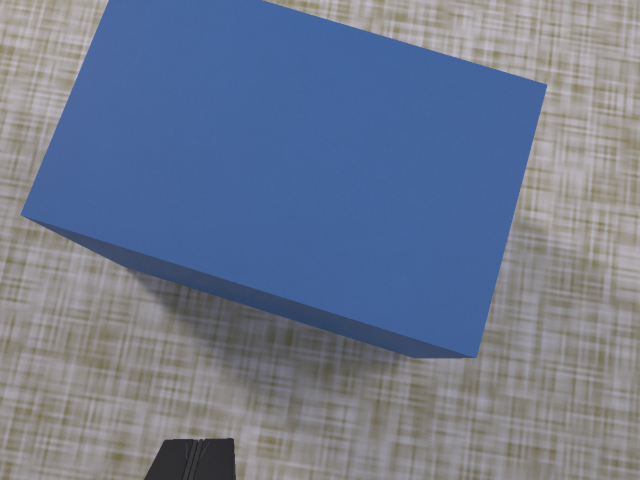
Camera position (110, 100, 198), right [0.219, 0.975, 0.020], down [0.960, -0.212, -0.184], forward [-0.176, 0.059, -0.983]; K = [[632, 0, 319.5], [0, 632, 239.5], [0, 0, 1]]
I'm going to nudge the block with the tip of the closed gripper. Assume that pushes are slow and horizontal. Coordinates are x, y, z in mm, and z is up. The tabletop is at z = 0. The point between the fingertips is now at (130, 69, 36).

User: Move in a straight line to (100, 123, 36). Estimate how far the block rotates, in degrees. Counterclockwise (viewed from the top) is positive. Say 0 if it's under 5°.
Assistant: 18

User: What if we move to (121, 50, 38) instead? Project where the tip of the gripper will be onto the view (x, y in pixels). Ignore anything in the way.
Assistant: (113, 450)

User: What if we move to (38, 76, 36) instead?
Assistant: (161, 113)
